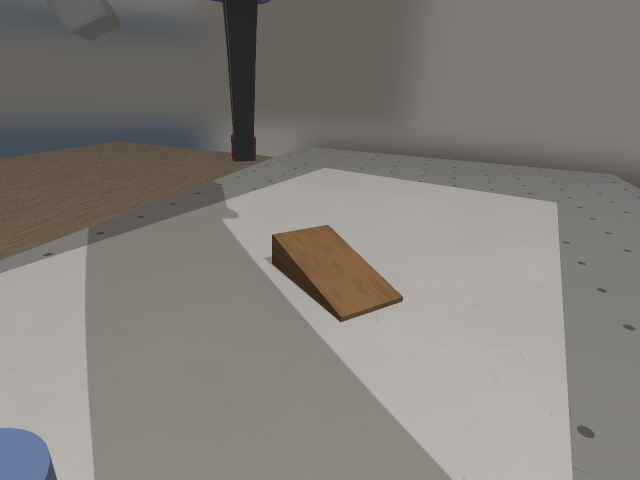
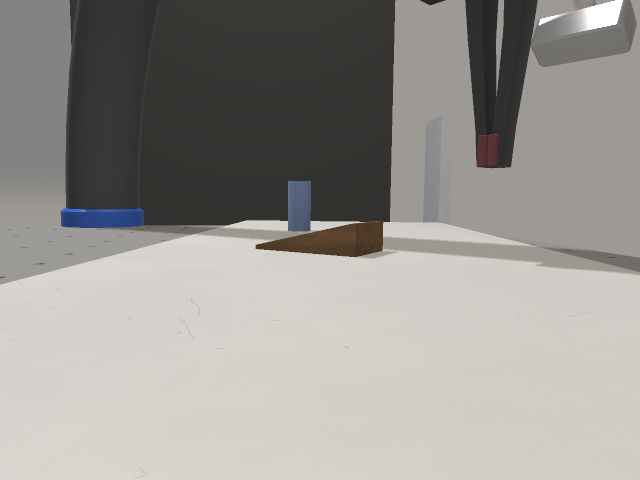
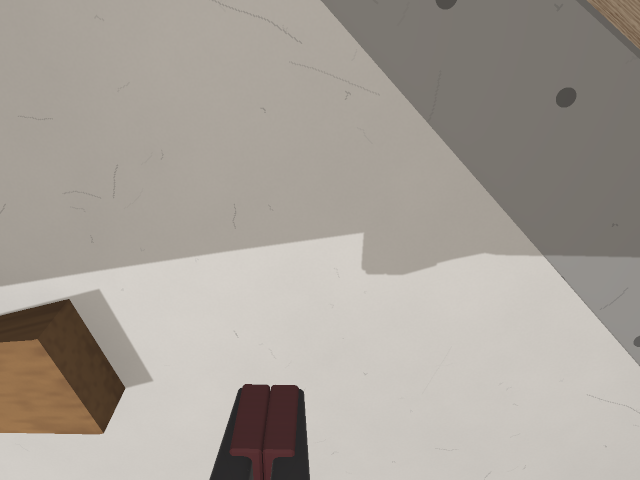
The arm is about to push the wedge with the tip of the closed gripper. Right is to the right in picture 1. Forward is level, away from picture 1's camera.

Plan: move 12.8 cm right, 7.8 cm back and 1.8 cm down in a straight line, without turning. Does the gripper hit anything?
No.
